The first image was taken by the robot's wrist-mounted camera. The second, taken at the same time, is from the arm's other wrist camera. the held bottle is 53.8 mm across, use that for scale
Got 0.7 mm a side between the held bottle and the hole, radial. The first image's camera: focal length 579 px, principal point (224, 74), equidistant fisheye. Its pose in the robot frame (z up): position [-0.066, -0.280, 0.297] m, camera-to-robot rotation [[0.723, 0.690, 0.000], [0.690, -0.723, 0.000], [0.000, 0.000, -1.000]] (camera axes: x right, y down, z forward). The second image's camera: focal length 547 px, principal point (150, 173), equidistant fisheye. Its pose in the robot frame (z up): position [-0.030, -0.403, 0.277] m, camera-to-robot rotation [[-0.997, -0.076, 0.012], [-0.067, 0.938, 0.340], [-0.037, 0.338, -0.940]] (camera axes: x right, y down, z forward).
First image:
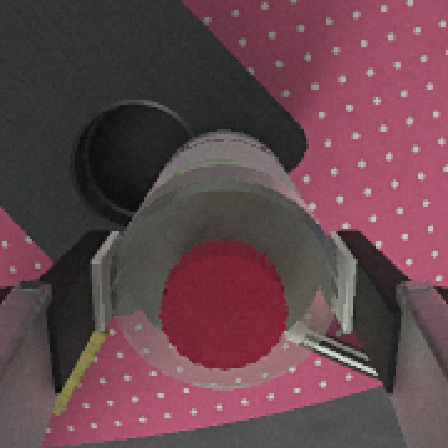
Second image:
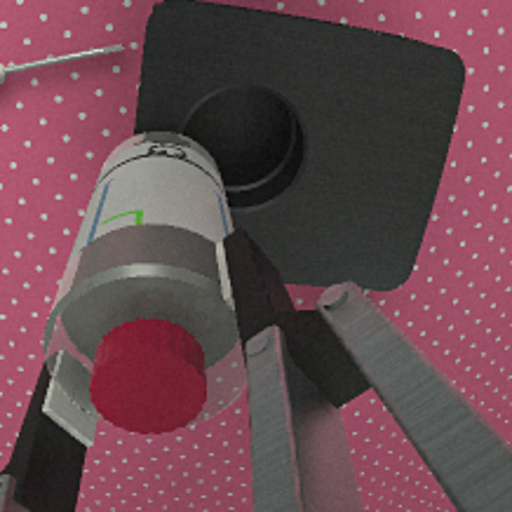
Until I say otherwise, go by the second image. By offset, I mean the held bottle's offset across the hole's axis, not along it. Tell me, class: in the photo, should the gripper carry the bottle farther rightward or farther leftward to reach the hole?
It should carry it farther rightward.
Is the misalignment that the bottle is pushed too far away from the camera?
Yes
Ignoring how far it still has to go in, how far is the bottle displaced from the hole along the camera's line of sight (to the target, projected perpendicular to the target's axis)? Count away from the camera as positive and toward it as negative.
+10.1 mm
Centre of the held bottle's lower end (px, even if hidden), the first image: (224, 193)
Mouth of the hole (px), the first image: (135, 166)
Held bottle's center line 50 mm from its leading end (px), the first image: (224, 223)
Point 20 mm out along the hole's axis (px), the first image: (127, 174)
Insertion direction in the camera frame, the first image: [0.00, 0.00, 1.00]
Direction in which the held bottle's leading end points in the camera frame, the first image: [0.00, 0.00, 1.00]
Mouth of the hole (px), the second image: (243, 150)
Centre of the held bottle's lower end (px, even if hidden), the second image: (160, 189)
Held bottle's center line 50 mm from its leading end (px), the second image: (157, 241)
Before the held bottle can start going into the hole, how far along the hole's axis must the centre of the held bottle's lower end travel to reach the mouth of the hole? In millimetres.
Can't tell exactly at this size: probably 0 to 23 mm. A closer look would help.
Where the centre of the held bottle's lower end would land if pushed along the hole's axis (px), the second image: (160, 185)
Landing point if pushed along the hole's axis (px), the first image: (224, 190)
